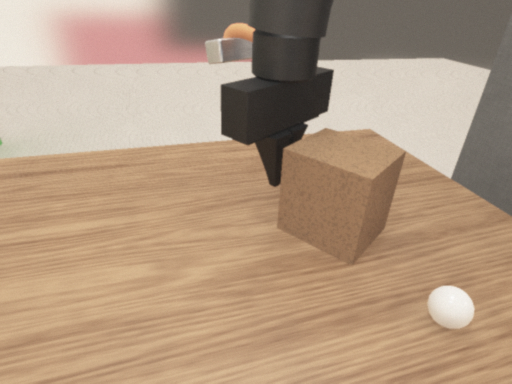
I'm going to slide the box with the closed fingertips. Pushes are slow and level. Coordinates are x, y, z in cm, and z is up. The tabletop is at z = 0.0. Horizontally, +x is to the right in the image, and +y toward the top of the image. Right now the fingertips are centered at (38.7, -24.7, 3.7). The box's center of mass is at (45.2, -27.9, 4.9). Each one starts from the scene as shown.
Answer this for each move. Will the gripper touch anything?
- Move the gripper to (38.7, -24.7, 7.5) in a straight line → No.
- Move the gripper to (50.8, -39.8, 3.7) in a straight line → Yes.
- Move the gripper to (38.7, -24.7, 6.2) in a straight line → No.
